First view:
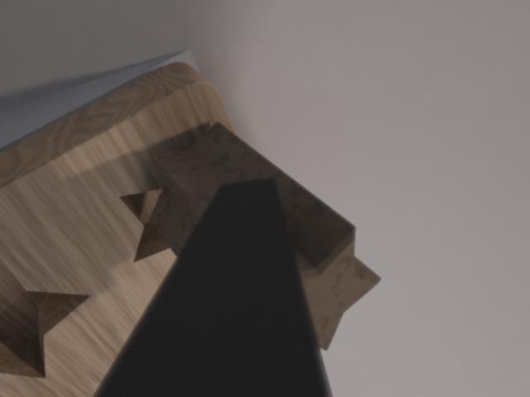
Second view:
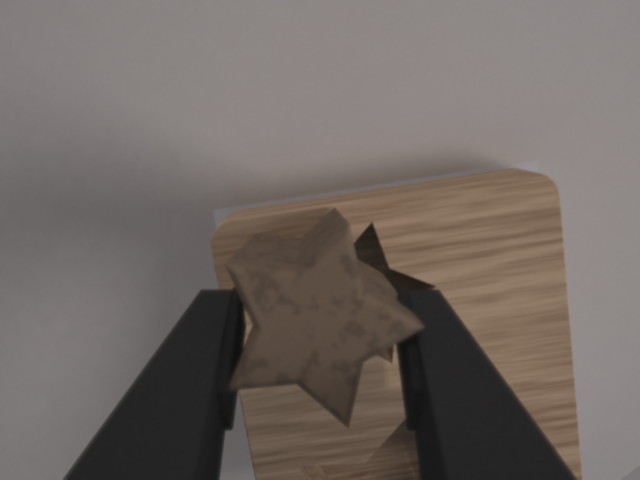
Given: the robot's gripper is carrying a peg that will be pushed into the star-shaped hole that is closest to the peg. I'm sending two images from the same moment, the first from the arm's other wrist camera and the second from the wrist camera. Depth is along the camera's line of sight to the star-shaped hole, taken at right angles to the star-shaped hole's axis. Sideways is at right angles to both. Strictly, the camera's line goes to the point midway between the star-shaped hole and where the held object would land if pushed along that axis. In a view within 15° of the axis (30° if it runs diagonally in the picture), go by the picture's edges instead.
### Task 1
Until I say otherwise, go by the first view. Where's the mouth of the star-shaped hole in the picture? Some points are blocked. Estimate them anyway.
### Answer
(181, 215)
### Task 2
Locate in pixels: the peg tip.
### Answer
(194, 177)
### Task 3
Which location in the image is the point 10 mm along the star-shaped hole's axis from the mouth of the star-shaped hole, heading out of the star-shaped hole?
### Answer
(191, 231)
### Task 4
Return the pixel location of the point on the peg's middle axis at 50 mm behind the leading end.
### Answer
(282, 264)
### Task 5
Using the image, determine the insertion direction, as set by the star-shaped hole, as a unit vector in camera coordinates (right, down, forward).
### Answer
[-0.45, -0.50, 0.74]
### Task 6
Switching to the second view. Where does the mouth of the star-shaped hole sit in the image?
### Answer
(358, 298)
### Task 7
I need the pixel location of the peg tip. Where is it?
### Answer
(312, 273)
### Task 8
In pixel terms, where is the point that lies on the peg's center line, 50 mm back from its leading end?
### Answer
(314, 310)
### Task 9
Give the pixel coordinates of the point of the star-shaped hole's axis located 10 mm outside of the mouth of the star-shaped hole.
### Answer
(360, 308)
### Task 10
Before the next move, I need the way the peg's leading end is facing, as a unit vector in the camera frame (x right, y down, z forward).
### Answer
[-0.02, -0.10, 1.00]
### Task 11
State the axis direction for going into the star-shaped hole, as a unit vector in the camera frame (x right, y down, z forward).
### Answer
[0.00, -0.19, 0.98]
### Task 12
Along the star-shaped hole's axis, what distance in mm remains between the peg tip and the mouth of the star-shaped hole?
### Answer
2 mm
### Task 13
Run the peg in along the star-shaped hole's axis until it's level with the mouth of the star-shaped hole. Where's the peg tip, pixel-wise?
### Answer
(312, 271)
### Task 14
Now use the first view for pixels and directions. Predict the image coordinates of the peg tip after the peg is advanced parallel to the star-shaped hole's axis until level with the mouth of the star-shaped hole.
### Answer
(193, 174)
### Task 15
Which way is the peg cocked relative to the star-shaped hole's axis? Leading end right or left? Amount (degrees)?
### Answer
Left, 5°
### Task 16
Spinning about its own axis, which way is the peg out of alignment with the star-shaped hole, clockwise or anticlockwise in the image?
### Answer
It's out clockwise.
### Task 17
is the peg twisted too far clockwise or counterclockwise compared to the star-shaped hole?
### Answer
clockwise
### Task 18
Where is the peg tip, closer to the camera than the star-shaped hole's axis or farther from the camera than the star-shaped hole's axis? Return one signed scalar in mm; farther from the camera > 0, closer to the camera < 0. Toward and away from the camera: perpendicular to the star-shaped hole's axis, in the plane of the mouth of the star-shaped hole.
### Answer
-11
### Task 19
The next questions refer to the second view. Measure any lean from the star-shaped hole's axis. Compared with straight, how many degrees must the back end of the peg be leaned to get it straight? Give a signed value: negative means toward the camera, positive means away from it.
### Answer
+5°
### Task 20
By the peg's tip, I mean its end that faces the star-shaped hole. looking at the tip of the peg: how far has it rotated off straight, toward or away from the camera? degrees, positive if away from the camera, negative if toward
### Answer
+5°
